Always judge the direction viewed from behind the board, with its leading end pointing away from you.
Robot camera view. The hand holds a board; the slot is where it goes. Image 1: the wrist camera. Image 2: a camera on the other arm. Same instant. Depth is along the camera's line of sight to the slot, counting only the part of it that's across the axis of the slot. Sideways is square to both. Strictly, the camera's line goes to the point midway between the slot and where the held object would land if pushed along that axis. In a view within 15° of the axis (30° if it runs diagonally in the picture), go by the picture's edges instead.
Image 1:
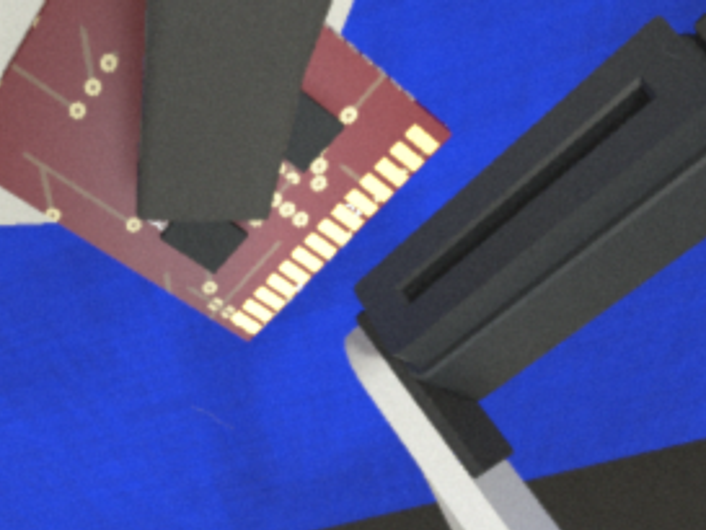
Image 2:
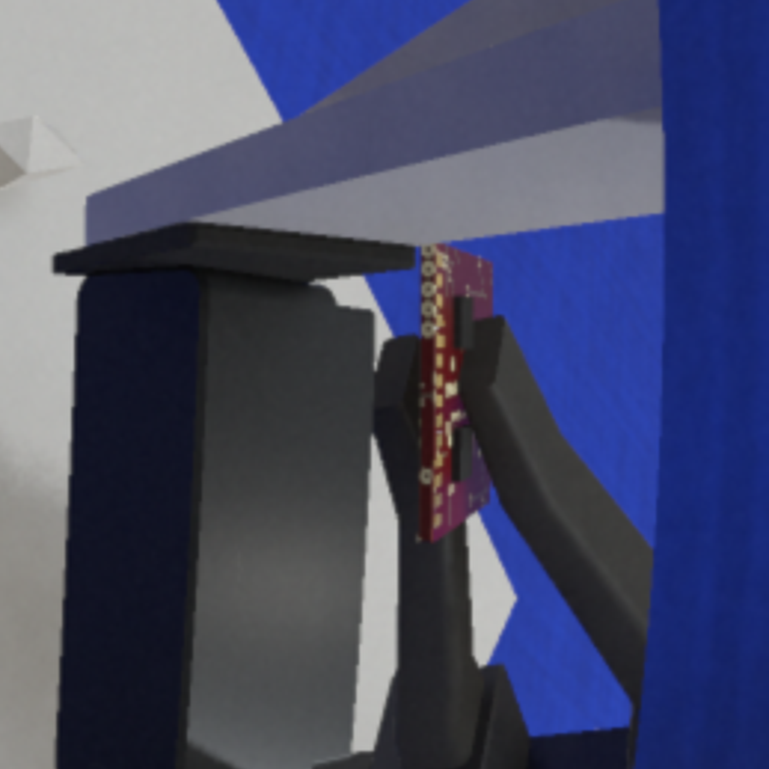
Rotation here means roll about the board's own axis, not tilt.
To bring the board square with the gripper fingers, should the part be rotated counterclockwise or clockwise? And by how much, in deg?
11° clockwise
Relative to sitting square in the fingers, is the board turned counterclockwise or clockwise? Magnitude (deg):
11° counterclockwise
